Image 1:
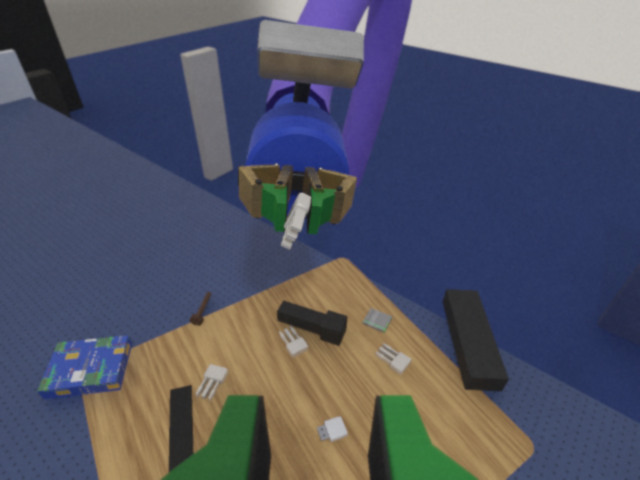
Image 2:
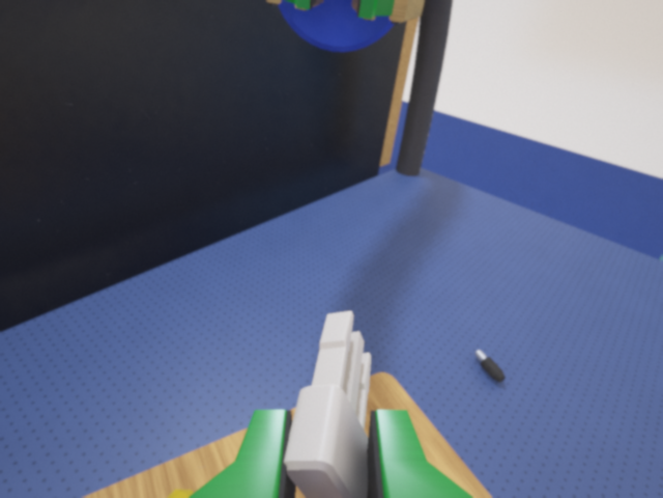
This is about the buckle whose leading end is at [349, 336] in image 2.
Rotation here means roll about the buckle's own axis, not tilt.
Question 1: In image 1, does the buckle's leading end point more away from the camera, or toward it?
Toward

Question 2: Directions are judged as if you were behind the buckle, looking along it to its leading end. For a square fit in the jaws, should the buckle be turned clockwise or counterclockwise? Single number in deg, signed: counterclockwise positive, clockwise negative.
-19

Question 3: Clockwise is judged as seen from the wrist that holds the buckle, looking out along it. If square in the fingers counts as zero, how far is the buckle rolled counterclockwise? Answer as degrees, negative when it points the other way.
19
